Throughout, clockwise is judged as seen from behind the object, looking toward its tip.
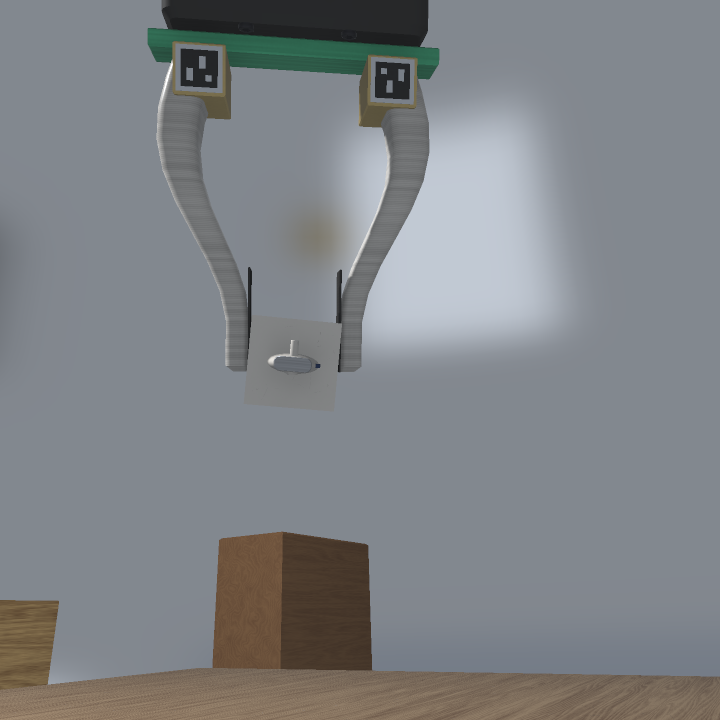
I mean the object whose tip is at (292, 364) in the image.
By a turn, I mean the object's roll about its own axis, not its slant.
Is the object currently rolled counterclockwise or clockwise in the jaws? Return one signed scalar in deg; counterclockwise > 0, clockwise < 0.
+5
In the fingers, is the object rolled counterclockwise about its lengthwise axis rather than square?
yes
